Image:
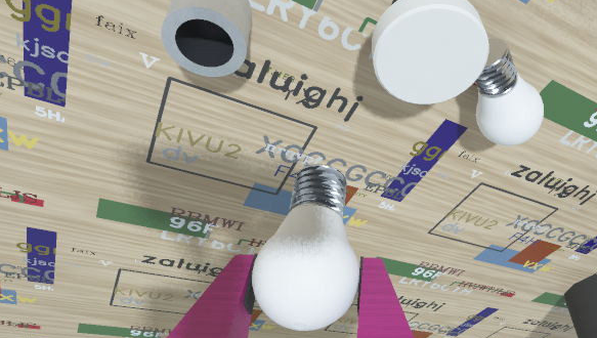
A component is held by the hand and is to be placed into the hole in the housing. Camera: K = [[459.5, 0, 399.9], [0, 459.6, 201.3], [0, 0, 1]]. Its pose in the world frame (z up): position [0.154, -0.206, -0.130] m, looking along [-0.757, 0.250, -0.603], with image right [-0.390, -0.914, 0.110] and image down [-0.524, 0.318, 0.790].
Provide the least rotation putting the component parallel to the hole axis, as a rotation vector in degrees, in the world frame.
[6, -3, 0]
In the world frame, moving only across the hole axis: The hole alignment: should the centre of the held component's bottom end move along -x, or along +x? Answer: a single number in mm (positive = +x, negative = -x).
36.6
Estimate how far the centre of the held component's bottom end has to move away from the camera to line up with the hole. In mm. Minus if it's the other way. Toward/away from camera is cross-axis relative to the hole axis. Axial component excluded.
-12.9
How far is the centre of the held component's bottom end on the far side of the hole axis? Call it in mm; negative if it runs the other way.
12.9
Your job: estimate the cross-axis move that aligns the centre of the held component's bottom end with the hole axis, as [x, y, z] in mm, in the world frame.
[36.6, 22.8, 0.0]
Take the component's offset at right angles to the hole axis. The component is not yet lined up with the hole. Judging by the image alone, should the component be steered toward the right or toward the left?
Toward the left
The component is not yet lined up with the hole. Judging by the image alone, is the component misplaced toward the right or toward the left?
Toward the right
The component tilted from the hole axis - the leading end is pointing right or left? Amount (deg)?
right, 6.6°
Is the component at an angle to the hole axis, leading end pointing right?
yes
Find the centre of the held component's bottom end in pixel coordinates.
(321, 179)
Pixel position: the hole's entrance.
(205, 44)
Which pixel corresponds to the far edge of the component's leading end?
(317, 194)
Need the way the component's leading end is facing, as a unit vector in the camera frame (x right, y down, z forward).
[0.01, -0.79, 0.62]
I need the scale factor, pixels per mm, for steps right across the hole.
3.3
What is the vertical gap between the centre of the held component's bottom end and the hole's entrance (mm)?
42.9 mm
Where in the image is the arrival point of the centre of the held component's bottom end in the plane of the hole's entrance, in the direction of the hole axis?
(320, 94)
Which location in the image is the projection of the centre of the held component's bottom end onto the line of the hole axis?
(182, 133)
